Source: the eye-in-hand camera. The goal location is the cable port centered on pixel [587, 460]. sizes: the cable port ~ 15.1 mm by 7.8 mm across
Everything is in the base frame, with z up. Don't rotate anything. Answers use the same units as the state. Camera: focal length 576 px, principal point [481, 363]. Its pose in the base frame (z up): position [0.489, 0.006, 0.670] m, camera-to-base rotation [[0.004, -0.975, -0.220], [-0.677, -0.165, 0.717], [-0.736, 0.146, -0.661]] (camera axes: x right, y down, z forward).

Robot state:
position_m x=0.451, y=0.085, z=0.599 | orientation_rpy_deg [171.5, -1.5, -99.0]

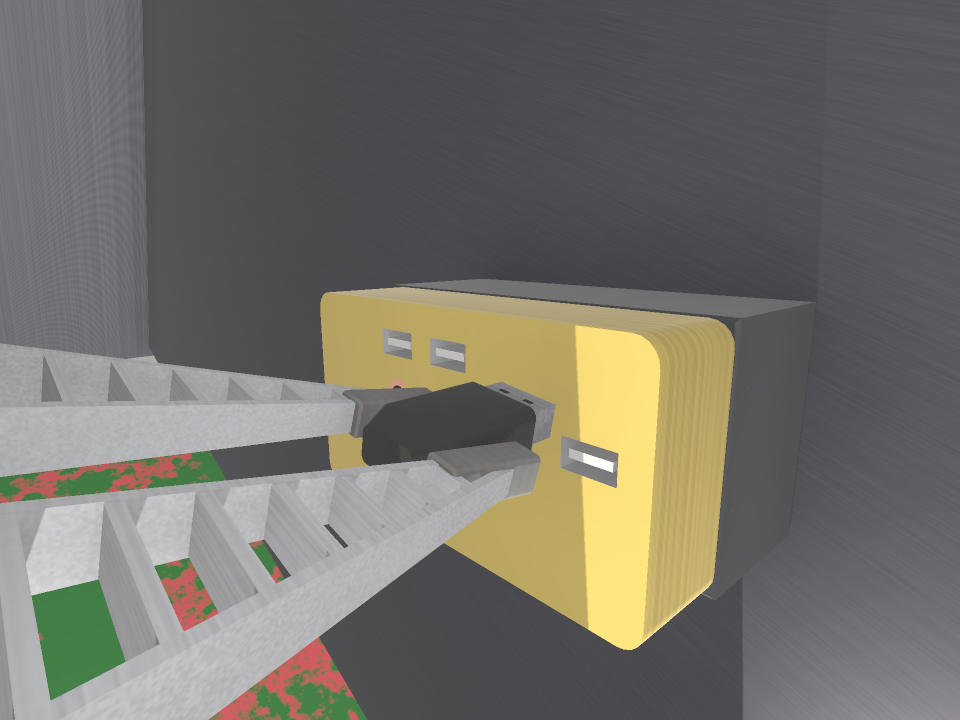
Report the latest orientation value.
[171.5, -1.5, -99.0]
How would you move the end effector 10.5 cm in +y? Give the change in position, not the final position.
x=0.000, y=0.105, z=0.000
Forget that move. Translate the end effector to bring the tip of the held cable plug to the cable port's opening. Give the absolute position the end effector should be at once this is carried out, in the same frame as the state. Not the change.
x=0.440, y=0.074, z=0.590
